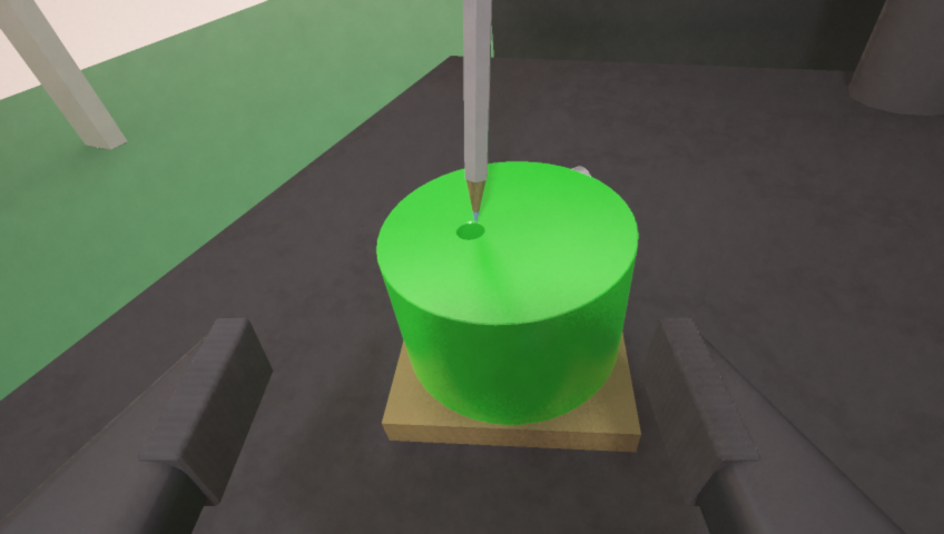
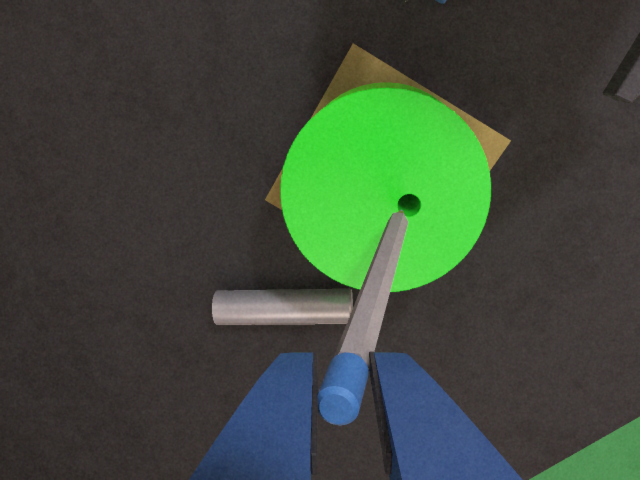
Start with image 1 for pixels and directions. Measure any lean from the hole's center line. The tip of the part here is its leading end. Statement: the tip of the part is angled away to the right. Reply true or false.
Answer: false
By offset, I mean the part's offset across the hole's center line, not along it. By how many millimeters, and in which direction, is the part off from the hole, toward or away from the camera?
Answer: 2.8 mm away from the camera
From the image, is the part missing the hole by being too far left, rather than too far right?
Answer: No
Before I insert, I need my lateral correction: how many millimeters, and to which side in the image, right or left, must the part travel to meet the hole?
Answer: 2.2 mm, left
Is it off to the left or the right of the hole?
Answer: right
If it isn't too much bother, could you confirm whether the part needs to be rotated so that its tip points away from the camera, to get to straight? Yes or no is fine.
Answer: Yes
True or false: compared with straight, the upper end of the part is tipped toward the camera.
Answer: False
